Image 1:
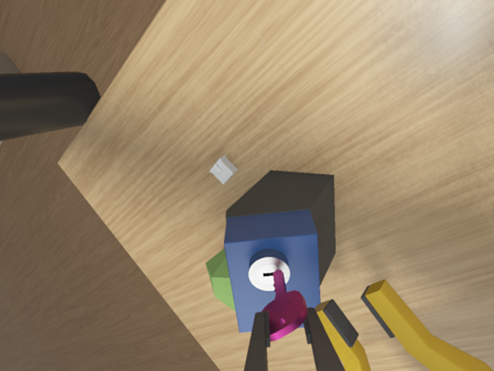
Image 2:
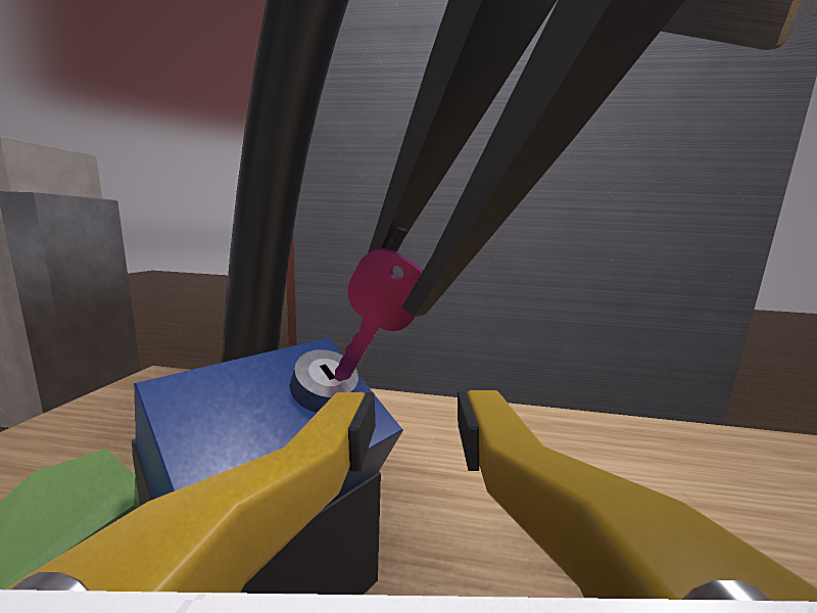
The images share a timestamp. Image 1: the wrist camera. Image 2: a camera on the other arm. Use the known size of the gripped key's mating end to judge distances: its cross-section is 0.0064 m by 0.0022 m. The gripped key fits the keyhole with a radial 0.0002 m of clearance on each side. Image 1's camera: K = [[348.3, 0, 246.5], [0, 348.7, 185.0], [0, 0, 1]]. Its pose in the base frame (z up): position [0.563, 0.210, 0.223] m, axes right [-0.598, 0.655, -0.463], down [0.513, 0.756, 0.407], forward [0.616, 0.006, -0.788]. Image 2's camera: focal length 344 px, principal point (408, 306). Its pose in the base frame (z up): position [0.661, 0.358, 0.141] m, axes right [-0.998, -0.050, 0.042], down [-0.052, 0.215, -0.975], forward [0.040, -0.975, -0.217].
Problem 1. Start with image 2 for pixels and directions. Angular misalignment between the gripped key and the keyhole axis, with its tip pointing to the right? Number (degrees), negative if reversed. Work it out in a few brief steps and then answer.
Tip at (338, 378)
30 mm back along its center line: (378, 306)
If it were straight, that would be at (366, 306)
The difference has a component of 11.5 px to the right
At about 3.44 px/mm, that's 11.5 / 3.44 = 3.3 mm
Its tail end leans asin(3.3 / 30) = 6° that way, so its tip points to the left
Answer: -6
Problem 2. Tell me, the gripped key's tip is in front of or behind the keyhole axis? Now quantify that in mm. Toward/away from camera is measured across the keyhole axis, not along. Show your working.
Image 2: tip at (338, 378), keyhole at (327, 371)
Image 1: tip at (276, 271), keyhole at (269, 274)
Let g be the gap along the axis, d the offset away from image 2's camera, and s the offset to the right in image 2
s ≈ 4.0 mm
In image 2 it looks -0.9 mm out along the axis: 0.72 g + 0.7 d - 0.02 s = -0.9
In image 1 it looks -1.1 mm out along the axis: 0.62 g - 0.56 d - 0.55 s = -1.1
Solving: g = 0.4 mm, d = -1.6 mm
Answer: 1.6 mm in front
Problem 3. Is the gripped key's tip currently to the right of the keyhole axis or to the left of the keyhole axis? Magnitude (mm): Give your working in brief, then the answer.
Tip at (338, 378), keyhole at (327, 371)
Gap along the axis ≈ 0.4 mm
Pushed straight in, it lands at (337, 379)
Its miss has a component of 12.3 px to the right
Scale that way ≈ 3.05 px/mm
Offset = 12.3 / 3.05 = 4.0 mm
Answer: 4.0 mm right
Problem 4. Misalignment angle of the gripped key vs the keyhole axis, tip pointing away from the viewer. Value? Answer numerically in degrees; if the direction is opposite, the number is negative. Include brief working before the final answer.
If it were straight, the gripped key would be seen about 45° from end-on
It's seen about 52° from end-on
Its tail end leans 52 - 45 = 7° away from the viewer, so its tip points toward the viewer
Answer: -7
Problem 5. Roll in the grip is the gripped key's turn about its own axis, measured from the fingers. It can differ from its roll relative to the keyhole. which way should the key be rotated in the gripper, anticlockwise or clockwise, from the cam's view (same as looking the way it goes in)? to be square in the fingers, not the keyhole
clockwise
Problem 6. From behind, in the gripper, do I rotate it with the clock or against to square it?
with
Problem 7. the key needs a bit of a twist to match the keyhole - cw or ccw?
cw
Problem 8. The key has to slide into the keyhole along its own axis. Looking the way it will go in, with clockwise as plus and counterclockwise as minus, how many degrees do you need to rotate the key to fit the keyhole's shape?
+28°
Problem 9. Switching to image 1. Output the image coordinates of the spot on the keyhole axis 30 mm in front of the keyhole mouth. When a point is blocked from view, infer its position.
(272, 318)
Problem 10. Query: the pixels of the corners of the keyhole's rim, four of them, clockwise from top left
(262, 273), (275, 271), (276, 275), (263, 277)
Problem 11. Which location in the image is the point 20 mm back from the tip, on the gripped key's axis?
(279, 293)
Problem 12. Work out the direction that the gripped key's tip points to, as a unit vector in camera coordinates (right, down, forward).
[0.02, -0.26, 0.97]
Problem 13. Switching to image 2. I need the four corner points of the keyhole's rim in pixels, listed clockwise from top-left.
(319, 365), (325, 364), (336, 378), (329, 380)
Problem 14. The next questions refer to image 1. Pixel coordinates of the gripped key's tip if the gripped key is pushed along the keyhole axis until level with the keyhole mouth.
(276, 271)
